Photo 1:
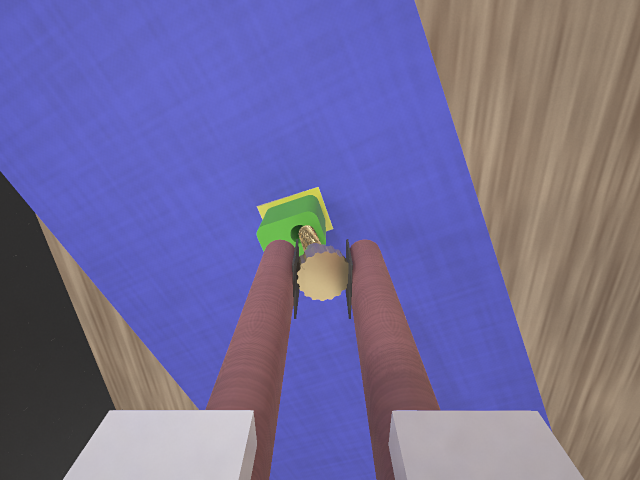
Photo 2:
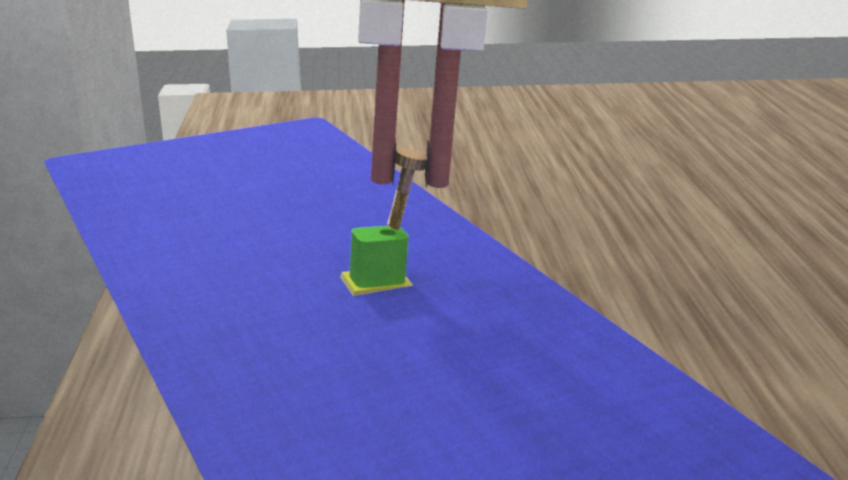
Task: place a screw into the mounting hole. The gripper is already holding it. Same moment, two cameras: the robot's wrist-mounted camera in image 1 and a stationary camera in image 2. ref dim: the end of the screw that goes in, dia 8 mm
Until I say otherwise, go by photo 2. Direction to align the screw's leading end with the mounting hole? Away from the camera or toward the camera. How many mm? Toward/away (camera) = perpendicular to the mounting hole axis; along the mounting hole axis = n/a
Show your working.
Photo 2: tip at [393, 227], mounting hole at [387, 232]
Photo 1: tip at [306, 232], mounting hole at [300, 234]
Let g be the gap along the axis, d the offset away from photo 2's camera, and s the offset to the right in photo 2
s ≈ 3.2 mm
In photo 2 it looks 3.2 mm out along the axis: 0.92 g + 0.38 d = 3.2
In photo 1 it looks -1.1 mm out along the axis: 0.38 g - 0.92 d - 0.13 s = -1.1
Solving: g = 2.7 mm, d = 1.9 mm
So: 1.9 mm toward
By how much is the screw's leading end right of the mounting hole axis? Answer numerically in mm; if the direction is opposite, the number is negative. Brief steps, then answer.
Tip at [393, 227], mounting hole at [387, 232]
Gap along the axis ≈ 2.7 mm
Pushed straight in, it lands at [393, 231]
Its miss has a component of 5.5 px right
Scale that way ≈ 1.71 px/mm
Offset = 5.5 / 1.71 = 3.2 mm
So: 3.2
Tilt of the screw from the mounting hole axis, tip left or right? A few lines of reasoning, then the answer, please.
Tip at [393, 227]
30 mm back along its center line: [405, 179]
If it were straight, that would be at [396, 179]
The difference has a component of 9.0 px right
At about 1.74 px/mm, that's 9.0 / 1.74 = 5.2 mm
Its tail end leans asin(5.2 / 30) = 10° that way, so its tip points left
So: left
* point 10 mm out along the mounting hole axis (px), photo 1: [298, 242]
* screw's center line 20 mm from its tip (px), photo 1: [313, 248]
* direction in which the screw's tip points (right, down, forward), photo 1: [-0.17, -0.35, 0.92]
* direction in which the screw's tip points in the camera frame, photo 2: [-0.25, 0.91, 0.34]
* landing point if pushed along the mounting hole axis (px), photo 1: [307, 230]
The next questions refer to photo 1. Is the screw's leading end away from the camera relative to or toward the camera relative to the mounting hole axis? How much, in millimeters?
2.2 mm toward
